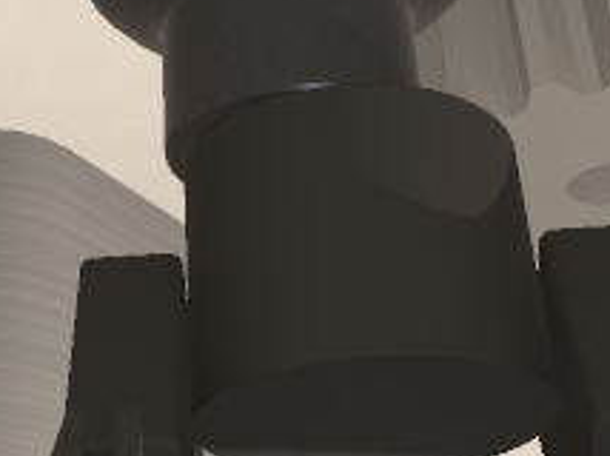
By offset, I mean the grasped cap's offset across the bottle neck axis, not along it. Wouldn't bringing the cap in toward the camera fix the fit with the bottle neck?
No

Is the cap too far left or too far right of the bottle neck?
right

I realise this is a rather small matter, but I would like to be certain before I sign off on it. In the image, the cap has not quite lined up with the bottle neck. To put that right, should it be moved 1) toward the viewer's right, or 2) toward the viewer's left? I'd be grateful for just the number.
2
